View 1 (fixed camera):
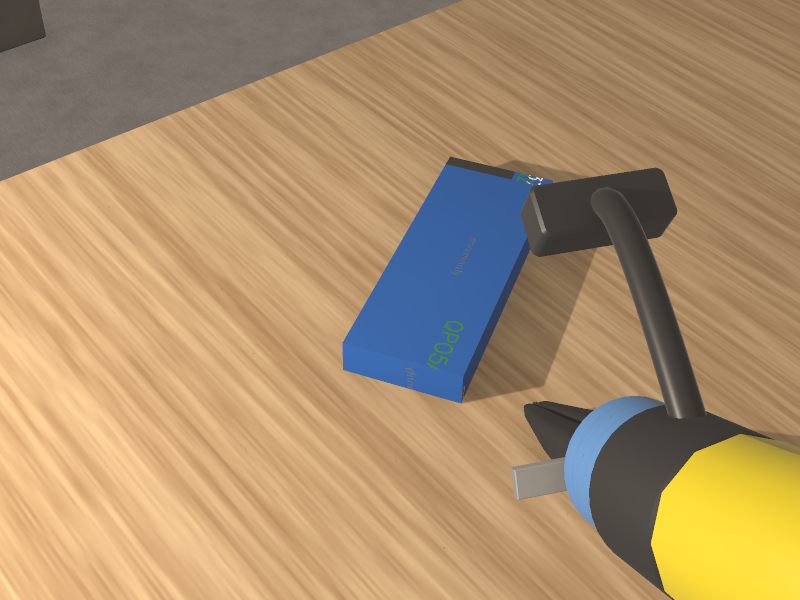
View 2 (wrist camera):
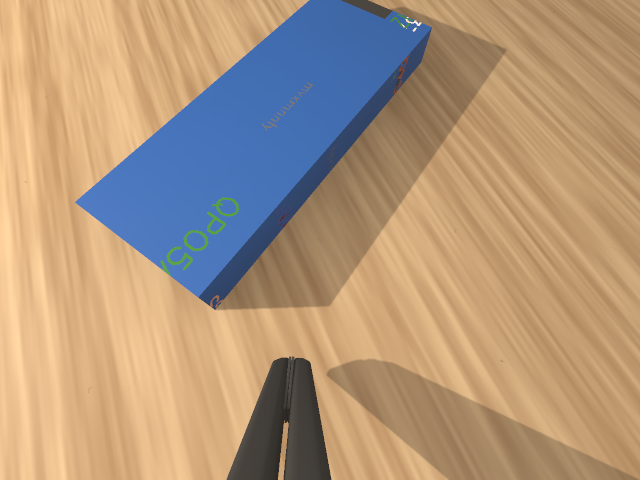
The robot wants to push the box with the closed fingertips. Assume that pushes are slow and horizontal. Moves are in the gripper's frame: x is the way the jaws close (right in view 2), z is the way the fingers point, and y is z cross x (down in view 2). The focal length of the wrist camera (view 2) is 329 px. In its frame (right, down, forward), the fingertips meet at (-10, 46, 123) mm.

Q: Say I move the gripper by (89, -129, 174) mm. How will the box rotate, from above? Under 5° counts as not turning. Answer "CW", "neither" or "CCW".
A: neither

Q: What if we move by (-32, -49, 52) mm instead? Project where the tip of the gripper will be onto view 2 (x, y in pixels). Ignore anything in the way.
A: (224, 188)
